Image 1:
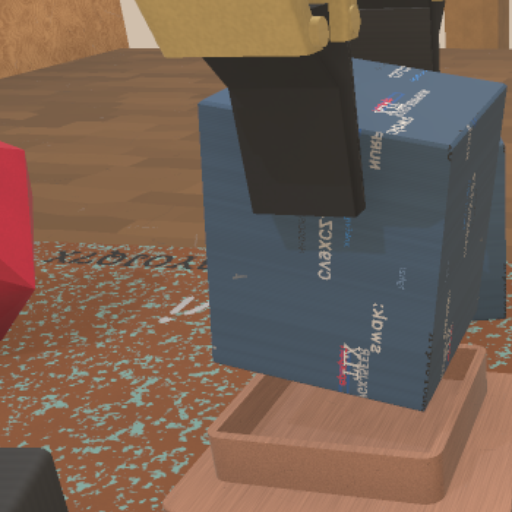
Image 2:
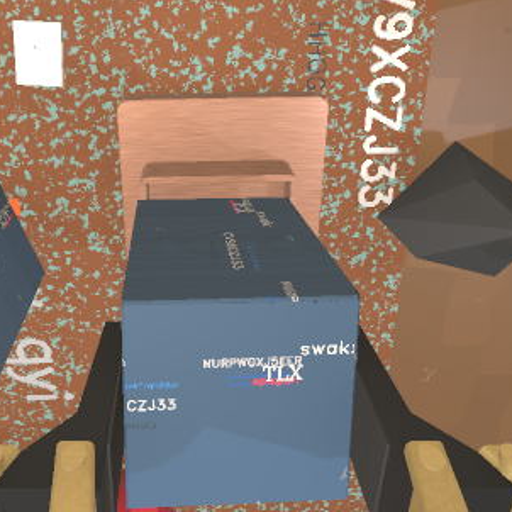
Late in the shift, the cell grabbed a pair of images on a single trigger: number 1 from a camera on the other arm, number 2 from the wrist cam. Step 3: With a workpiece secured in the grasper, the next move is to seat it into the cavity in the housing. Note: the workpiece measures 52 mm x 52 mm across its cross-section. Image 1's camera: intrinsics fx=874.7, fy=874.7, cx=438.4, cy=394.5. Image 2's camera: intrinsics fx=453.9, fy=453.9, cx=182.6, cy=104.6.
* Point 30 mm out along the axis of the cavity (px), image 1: [345, 279]
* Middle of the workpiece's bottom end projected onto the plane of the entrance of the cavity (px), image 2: [210, 245]
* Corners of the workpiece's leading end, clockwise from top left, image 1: [300, 275], [474, 312], [422, 411], [216, 363]
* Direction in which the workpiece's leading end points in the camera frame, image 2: [-0.04, -0.16, 0.99]
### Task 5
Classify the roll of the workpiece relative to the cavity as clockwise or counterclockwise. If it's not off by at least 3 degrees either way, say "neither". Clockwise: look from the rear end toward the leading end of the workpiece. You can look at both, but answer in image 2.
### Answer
neither
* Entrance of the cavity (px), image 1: [356, 387]
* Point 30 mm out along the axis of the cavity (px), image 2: [225, 300]
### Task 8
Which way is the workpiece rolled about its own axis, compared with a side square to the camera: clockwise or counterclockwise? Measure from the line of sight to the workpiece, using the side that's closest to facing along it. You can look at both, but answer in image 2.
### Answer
Clockwise
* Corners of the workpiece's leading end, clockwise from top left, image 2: [139, 200], [285, 198], [280, 330], [142, 334]
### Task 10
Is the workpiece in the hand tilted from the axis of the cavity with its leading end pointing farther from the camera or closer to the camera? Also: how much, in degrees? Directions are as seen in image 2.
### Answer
8 degrees farther
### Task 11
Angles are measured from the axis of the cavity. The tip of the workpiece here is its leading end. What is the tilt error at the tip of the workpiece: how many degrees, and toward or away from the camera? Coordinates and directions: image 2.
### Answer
8° away from the camera
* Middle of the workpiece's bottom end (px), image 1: [354, 336]
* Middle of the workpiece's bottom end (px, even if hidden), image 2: [212, 267]
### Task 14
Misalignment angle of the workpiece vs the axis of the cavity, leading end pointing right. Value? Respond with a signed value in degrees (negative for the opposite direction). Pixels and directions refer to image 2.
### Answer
-3
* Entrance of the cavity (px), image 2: [218, 244]
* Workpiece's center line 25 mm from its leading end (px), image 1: [359, 245]
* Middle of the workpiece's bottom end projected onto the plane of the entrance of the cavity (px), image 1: [359, 381]
